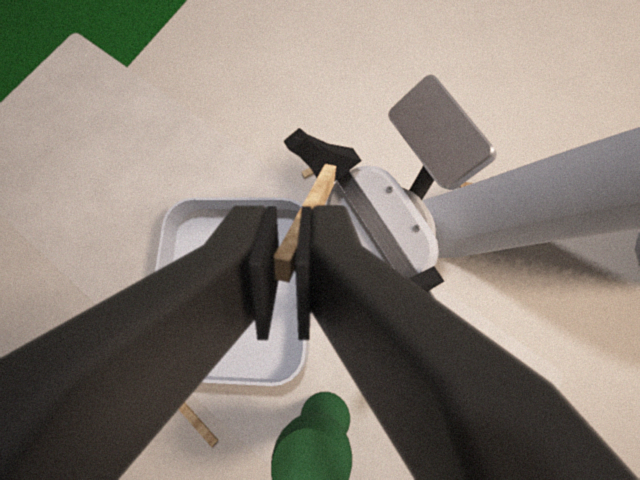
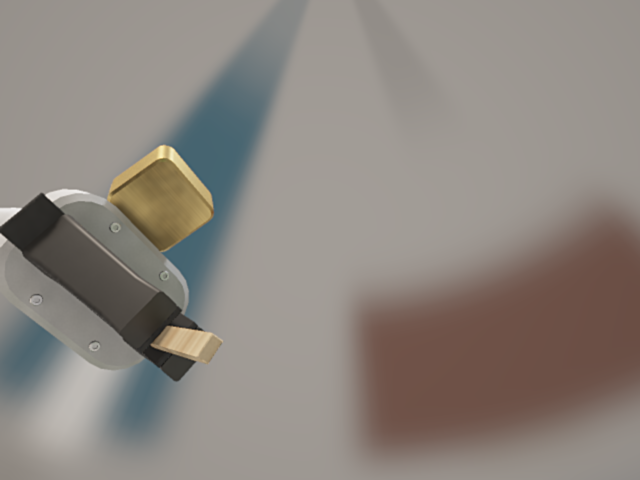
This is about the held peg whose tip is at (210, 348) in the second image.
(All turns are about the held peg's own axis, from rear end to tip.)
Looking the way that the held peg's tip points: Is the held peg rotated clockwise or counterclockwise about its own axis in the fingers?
Clockwise
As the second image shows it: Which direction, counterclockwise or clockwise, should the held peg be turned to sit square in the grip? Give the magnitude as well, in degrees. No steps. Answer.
Clockwise, 5.2°
